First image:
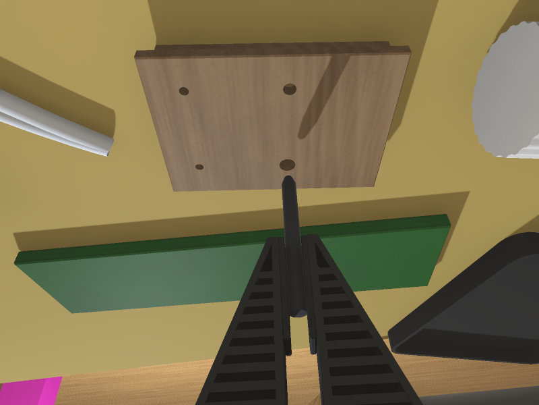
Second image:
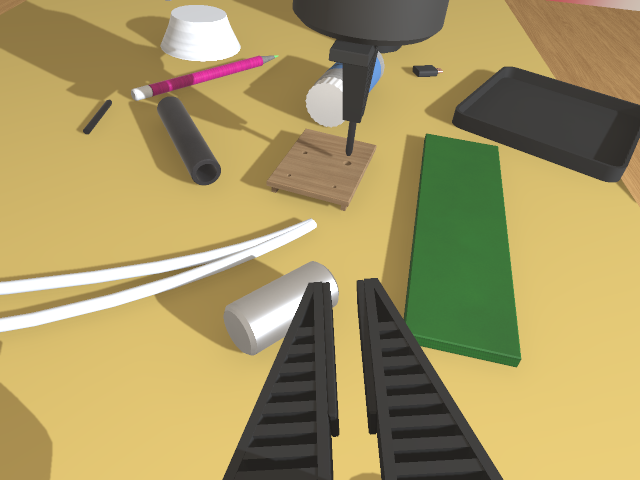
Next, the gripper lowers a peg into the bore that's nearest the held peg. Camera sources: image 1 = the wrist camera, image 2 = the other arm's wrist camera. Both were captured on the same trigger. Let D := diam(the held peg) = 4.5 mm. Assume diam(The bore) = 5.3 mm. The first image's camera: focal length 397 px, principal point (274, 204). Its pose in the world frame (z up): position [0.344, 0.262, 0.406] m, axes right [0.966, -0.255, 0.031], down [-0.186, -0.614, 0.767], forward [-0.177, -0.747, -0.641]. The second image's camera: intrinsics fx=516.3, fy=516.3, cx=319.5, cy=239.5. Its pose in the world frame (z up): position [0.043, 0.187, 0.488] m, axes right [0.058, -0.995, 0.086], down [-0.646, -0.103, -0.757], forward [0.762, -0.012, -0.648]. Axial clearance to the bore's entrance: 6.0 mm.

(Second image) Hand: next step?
It's lined up and straight, so push it straight in.

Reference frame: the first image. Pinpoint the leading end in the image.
(288, 178)

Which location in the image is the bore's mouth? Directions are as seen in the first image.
(287, 165)

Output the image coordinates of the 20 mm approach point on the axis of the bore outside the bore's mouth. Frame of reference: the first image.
(290, 212)

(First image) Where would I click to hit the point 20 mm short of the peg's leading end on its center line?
(291, 228)

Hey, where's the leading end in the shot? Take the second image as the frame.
(348, 155)

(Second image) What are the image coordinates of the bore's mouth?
(347, 163)

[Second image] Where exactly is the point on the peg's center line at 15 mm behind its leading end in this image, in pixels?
(351, 133)

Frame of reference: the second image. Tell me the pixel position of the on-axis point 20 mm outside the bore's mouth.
(351, 135)

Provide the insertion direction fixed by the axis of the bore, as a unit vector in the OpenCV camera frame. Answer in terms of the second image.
[-0.09, 0.76, 0.65]

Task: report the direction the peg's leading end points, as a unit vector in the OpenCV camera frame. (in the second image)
[-0.08, 0.76, 0.65]

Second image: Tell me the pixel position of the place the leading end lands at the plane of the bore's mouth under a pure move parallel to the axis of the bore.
(347, 163)

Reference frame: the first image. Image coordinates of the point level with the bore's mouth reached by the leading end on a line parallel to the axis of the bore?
(287, 165)
